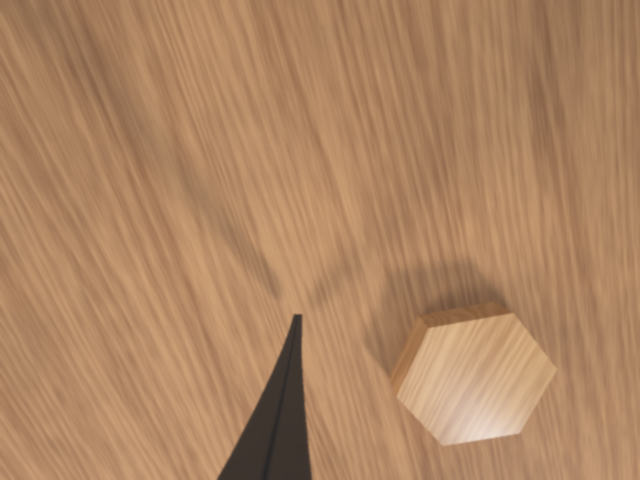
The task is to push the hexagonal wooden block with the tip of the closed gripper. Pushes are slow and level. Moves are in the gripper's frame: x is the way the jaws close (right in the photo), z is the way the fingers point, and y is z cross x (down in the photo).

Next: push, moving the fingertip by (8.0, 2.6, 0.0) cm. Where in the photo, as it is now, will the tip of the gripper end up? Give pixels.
(445, 367)

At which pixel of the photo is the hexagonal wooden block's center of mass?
(468, 374)

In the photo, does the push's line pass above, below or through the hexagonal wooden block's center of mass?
Through it

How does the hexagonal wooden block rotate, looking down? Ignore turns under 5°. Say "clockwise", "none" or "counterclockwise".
none

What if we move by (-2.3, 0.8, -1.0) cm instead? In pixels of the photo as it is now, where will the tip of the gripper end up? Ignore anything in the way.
(249, 347)

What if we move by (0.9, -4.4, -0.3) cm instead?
(315, 239)
